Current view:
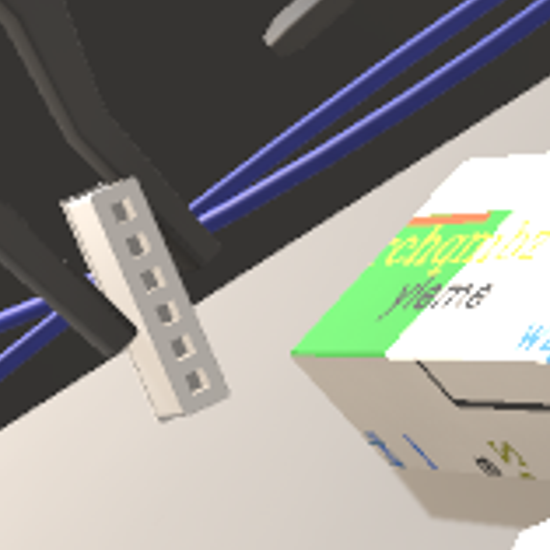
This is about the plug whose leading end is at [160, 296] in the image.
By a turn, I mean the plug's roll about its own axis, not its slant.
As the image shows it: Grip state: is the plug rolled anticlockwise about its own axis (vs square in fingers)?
No
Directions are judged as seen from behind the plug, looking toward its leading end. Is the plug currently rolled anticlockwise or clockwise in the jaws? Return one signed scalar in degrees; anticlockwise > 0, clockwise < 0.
21
